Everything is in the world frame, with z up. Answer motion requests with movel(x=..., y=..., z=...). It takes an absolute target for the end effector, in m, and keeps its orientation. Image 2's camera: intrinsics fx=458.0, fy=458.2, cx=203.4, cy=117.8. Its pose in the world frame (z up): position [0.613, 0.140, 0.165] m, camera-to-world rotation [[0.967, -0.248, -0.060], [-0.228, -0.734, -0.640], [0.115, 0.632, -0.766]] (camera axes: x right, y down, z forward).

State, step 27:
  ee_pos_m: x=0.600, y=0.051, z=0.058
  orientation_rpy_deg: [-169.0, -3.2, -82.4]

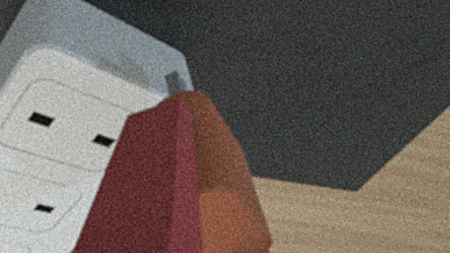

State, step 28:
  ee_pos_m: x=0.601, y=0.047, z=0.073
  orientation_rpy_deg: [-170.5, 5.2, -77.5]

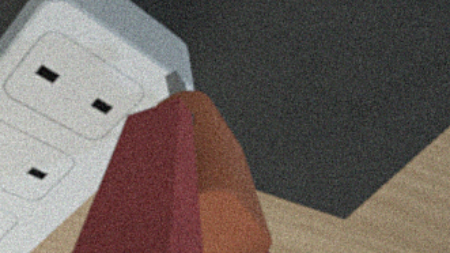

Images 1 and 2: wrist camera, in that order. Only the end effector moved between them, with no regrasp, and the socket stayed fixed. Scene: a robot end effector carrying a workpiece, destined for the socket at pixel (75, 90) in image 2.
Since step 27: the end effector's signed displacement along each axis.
x=0.001, y=-0.004, z=0.015
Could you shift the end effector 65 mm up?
movel(x=0.601, y=0.047, z=0.138)
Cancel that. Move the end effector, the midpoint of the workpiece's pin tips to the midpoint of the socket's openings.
movel(x=0.562, y=0.051, z=0.056)
